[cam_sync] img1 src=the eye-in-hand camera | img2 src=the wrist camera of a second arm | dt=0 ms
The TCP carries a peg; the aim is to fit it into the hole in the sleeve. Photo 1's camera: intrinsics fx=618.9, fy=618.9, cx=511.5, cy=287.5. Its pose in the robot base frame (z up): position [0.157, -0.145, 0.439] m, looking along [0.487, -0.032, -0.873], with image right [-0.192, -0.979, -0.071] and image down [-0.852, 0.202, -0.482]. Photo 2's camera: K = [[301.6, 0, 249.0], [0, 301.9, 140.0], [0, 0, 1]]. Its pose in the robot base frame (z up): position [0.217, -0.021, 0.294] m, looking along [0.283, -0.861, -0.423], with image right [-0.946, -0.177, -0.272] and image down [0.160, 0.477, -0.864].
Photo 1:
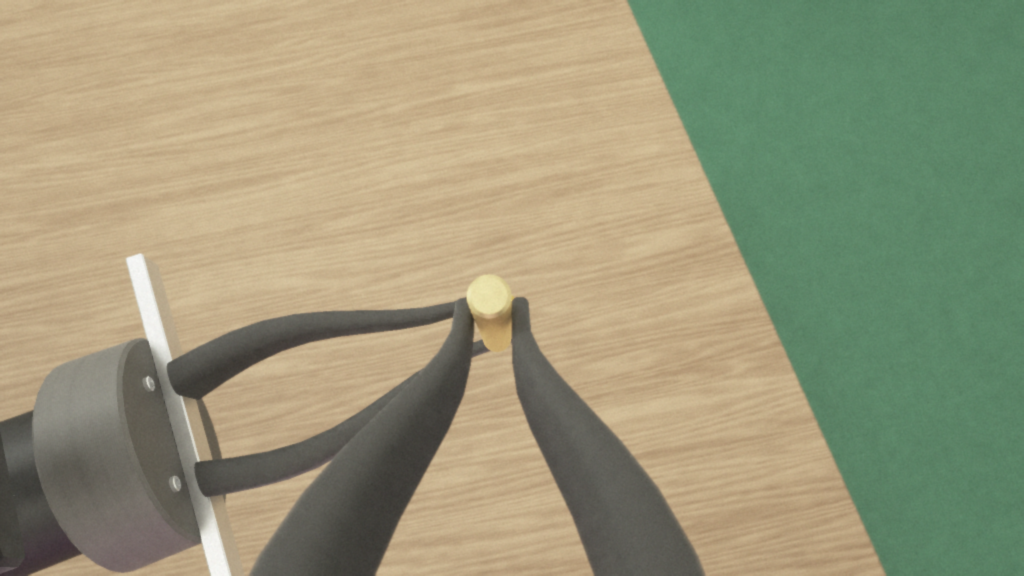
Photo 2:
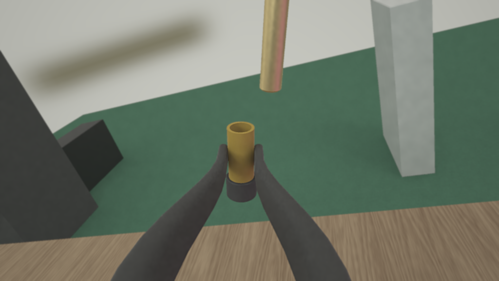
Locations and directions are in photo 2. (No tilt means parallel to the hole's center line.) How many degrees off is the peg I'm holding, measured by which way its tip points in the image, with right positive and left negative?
-2°
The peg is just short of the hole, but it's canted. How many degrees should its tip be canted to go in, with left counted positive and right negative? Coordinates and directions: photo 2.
-2°
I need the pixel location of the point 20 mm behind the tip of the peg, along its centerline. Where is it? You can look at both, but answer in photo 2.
(273, 40)
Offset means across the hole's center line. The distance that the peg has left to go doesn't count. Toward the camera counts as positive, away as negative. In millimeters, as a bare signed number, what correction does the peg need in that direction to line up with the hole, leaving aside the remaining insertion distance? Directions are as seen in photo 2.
-5
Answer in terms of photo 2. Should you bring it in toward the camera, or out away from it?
Out away from it
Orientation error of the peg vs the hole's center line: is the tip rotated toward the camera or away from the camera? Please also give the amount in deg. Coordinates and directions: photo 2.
0°
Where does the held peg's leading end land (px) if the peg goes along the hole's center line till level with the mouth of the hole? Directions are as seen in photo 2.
(268, 132)
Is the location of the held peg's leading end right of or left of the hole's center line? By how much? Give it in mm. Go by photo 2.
right, 13 mm
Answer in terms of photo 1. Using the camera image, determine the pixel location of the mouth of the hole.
(499, 307)
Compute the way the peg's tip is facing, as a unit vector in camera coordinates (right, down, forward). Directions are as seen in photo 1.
[0.00, 0.19, 0.98]
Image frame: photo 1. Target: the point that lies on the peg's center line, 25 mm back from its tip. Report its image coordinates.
(495, 327)
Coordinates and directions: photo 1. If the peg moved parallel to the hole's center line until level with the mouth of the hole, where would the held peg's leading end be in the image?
(498, 346)
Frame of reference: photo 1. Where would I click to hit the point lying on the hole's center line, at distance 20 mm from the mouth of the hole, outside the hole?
(498, 295)
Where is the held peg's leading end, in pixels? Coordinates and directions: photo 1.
(497, 338)
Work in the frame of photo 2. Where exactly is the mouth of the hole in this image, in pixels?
(240, 127)
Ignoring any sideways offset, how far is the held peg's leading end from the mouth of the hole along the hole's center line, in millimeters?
21 mm
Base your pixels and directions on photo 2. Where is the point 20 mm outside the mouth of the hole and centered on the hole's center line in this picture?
(240, 86)
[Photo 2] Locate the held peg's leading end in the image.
(270, 89)
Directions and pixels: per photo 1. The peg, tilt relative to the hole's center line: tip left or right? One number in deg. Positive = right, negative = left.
0
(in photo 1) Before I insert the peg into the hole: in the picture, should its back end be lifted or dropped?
Lifted
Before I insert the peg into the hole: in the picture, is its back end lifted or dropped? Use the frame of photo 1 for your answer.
Dropped
